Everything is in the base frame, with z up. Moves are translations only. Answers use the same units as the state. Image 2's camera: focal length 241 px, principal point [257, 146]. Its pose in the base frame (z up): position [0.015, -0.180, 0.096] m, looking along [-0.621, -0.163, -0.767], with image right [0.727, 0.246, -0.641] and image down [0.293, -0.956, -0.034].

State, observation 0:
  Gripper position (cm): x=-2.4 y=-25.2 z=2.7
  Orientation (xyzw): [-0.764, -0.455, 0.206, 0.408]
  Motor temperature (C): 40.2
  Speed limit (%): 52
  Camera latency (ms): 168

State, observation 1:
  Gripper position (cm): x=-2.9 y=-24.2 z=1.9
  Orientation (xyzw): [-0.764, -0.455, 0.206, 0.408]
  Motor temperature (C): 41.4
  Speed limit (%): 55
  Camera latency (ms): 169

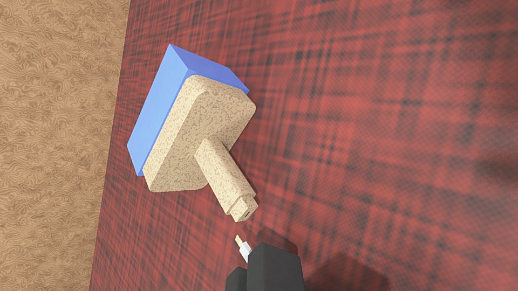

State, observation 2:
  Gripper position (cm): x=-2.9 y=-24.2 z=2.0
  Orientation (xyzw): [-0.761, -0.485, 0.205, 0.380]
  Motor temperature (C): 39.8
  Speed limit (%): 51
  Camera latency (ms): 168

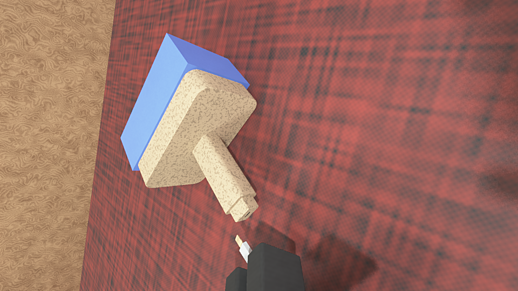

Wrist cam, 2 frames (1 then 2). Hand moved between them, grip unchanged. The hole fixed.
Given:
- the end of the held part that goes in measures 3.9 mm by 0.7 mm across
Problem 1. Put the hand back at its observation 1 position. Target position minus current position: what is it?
x=0.0 y=0.0 z=-0.1
